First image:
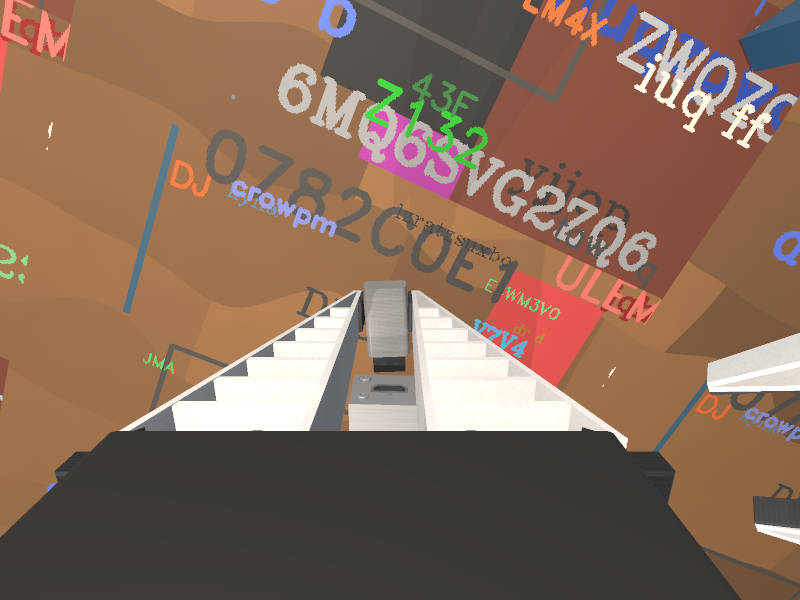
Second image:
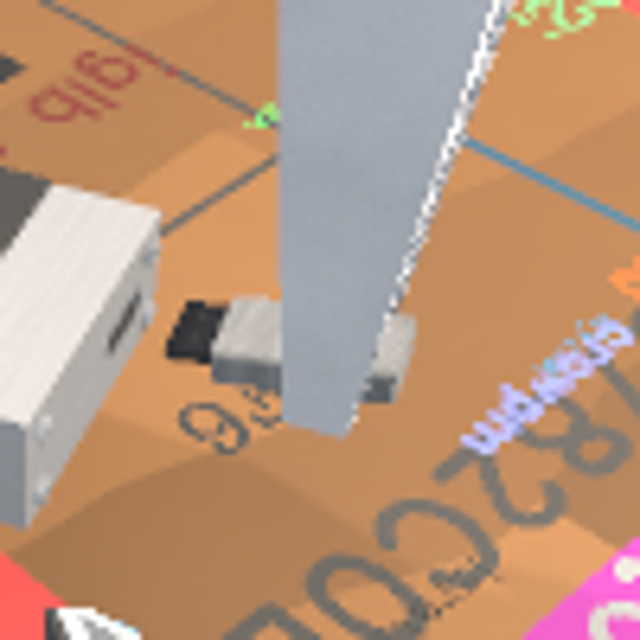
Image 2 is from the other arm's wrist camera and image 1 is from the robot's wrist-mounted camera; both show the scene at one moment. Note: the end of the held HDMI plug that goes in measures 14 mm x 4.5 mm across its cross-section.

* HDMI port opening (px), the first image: (389, 388)
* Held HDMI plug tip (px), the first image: (389, 369)
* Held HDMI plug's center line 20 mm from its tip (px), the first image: (387, 330)
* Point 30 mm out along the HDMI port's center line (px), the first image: (390, 327)
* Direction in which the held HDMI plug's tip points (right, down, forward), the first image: [0.04, 0.90, 0.44]
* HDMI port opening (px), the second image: (124, 323)
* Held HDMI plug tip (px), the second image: (175, 333)
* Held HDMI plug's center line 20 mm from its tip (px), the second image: (283, 346)
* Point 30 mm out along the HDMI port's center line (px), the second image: (278, 365)
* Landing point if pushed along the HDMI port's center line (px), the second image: (124, 319)
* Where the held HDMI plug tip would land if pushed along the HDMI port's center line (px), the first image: (389, 389)
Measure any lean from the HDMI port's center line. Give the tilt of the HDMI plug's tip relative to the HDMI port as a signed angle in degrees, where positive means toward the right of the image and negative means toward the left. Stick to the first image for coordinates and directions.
+4°
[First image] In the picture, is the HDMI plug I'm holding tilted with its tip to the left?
No
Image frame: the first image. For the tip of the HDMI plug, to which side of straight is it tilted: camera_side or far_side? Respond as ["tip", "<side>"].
["tip", "far_side"]
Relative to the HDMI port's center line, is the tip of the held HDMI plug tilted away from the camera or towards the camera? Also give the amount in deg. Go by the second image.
2° away
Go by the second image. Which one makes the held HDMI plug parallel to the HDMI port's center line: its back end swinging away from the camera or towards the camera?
Away
